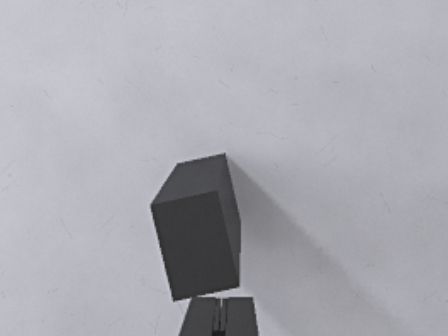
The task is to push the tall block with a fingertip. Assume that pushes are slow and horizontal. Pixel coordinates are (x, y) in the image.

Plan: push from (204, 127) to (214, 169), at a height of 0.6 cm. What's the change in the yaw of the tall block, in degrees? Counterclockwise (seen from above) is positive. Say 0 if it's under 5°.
-13
